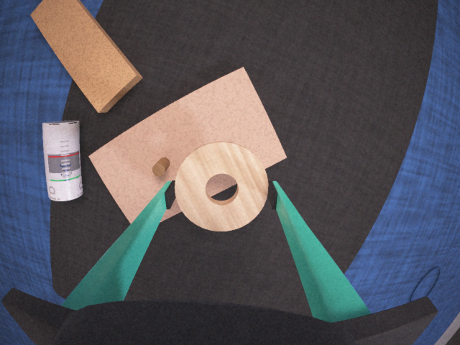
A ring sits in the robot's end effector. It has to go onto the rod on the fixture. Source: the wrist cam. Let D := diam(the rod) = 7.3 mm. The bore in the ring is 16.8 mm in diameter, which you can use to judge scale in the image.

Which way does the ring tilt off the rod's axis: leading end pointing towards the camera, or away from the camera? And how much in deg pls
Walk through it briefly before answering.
If it were straight, the ring would be seen about 19° from end-on
It's seen about 18° from end-on
Its back end leans 19 - 18 = 1° towards the camera, so its leading end points away from the camera
Answer: Away, 1°
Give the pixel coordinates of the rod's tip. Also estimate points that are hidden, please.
(158, 170)
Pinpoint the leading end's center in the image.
(221, 186)
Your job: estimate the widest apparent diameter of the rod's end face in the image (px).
13 px
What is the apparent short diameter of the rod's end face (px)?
12 px
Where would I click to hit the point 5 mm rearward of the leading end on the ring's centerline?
(221, 188)
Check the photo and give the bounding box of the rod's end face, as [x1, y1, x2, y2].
[152, 163, 165, 176]
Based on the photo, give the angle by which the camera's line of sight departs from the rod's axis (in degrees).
19°
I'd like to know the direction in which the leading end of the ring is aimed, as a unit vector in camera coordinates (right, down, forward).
[-0.07, -0.25, 0.97]
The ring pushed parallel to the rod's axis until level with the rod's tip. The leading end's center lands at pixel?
(220, 182)
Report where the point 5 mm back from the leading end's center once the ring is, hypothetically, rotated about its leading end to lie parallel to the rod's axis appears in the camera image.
(221, 189)
